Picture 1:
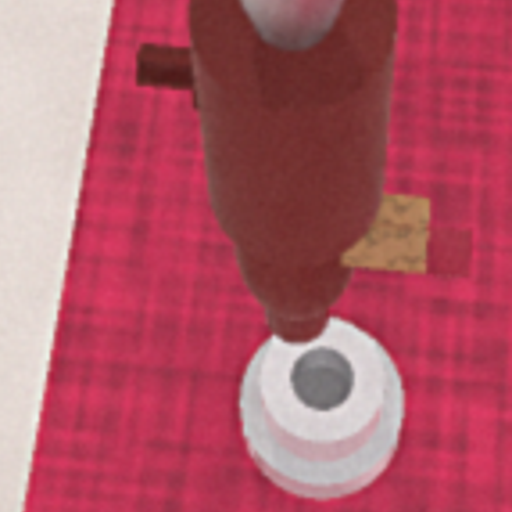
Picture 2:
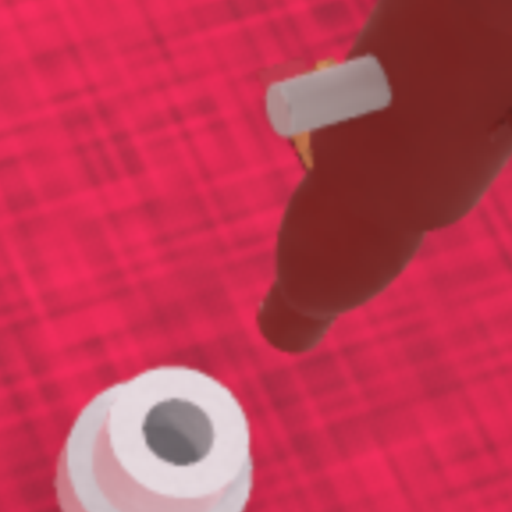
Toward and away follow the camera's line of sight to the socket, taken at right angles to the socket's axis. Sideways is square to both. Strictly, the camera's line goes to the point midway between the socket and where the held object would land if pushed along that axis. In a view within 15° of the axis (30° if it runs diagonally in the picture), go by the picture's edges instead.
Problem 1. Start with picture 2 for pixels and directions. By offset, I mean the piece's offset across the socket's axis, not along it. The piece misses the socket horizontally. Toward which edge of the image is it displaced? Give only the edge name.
right
